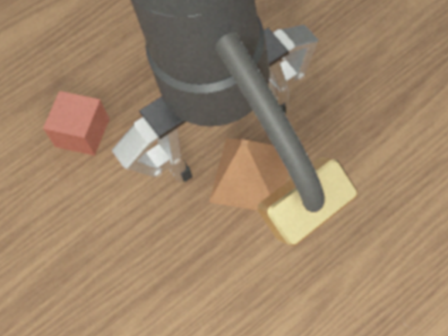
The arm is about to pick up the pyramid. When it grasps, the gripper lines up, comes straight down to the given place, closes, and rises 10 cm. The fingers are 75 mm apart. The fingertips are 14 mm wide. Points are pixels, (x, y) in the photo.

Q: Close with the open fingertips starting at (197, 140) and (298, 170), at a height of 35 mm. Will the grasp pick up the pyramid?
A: Yes
